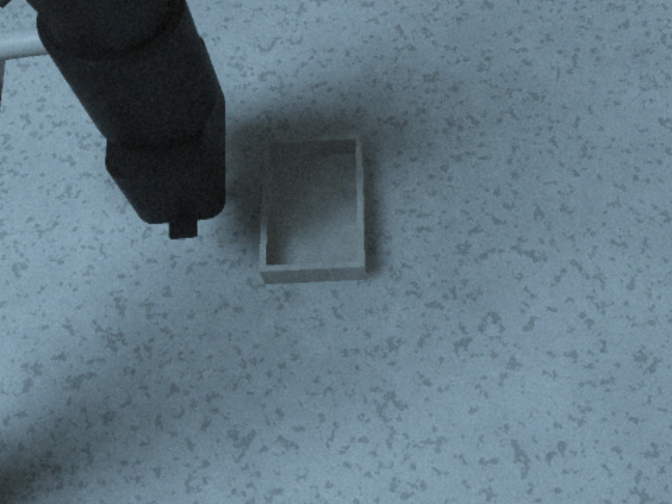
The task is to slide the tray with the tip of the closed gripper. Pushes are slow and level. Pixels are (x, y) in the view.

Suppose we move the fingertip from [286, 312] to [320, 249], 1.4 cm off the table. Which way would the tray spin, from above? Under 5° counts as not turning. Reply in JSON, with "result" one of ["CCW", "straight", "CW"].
{"result": "CCW"}
